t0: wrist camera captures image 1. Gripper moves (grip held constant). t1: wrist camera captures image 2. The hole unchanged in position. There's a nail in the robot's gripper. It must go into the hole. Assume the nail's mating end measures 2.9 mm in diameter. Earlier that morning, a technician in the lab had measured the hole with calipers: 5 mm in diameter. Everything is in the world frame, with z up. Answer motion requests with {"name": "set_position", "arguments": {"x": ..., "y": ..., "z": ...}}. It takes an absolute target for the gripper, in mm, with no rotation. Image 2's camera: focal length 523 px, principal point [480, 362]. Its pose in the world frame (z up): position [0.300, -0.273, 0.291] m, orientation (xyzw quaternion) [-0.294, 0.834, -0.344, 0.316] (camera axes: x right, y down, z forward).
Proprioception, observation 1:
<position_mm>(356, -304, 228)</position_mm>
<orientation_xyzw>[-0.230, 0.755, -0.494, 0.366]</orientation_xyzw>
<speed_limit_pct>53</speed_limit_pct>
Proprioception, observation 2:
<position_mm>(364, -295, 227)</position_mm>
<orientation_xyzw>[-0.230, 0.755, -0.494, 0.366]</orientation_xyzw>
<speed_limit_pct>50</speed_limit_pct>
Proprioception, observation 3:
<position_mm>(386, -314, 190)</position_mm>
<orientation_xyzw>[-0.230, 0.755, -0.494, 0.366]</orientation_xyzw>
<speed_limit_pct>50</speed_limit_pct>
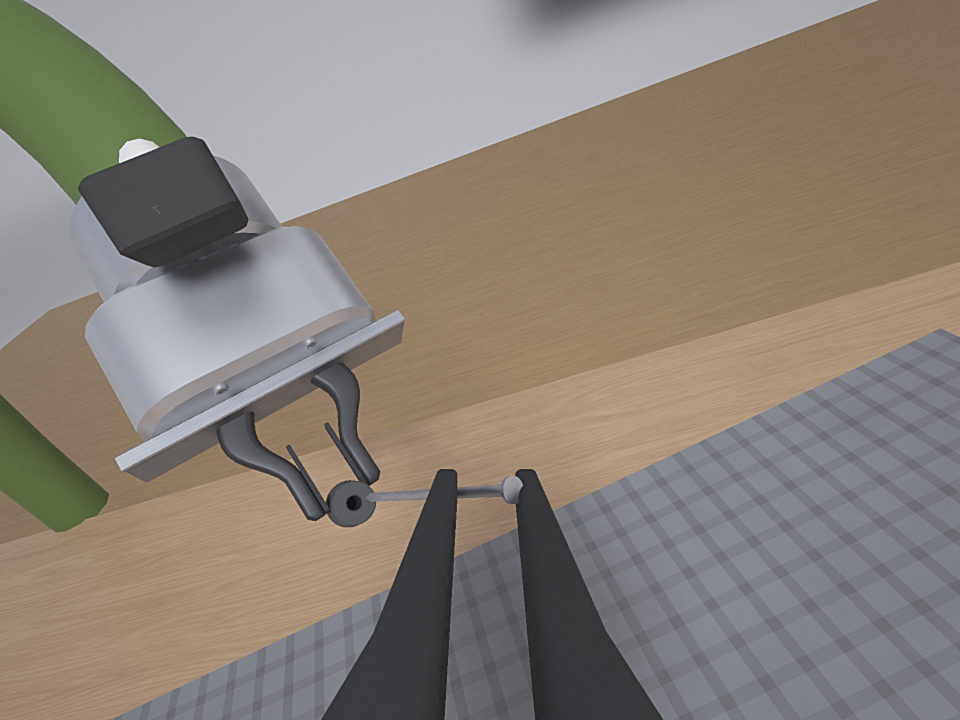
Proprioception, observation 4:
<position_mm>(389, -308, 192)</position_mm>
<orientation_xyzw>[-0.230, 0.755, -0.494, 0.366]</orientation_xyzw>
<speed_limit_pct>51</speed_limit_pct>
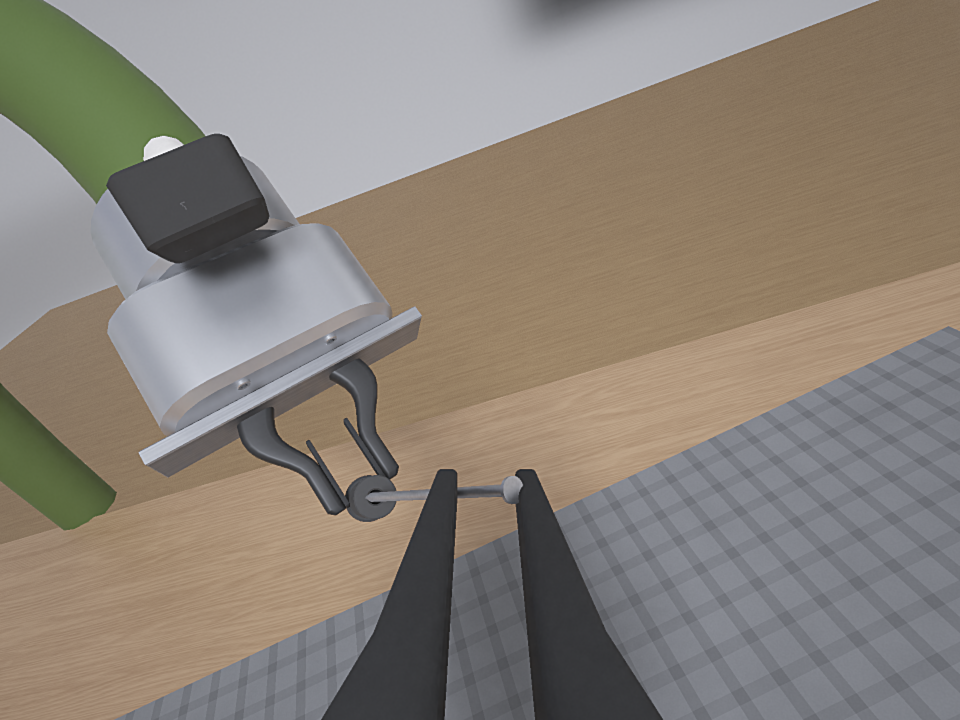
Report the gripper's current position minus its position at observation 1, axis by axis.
(33, -4, -36)

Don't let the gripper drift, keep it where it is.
{"name": "set_position", "arguments": {"x": 389, "y": -308, "z": 192}}

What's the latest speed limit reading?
51%
